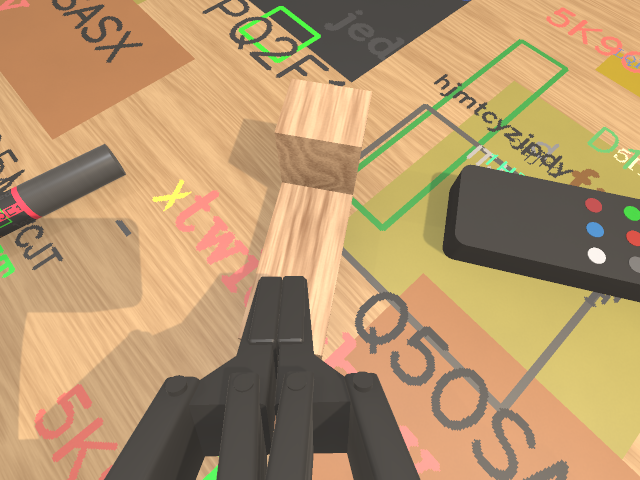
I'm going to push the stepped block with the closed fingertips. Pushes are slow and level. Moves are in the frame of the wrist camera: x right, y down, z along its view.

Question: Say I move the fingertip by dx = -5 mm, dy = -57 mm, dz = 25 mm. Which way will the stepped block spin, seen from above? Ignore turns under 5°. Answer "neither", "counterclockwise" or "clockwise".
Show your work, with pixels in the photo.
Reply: The push goes from [284, 303] to [277, 152].
In the photo, it goes mostly up.
The center of mass is at [313, 200]. Projected to the push's height, it's at [313, 183].
The push's line passes left of the center of mass.
Pushing up, left of the center of mass, turns it clockwise.
Answer: clockwise

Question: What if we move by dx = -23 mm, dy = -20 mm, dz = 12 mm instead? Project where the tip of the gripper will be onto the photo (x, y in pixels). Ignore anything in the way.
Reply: [225, 243]

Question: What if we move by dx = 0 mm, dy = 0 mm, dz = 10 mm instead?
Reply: [286, 298]

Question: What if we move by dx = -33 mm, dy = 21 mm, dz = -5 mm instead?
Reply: [182, 370]

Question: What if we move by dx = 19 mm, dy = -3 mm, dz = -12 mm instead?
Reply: [341, 301]

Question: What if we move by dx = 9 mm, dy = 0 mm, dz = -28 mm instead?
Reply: [307, 321]

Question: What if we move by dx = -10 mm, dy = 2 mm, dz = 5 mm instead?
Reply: [257, 305]
